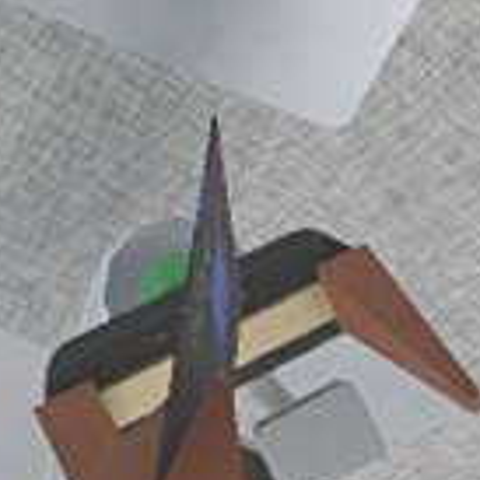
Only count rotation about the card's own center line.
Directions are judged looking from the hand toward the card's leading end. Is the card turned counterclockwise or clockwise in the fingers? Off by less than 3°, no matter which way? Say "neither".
neither
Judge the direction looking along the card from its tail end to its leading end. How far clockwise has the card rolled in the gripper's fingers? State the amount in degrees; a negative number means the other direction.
0
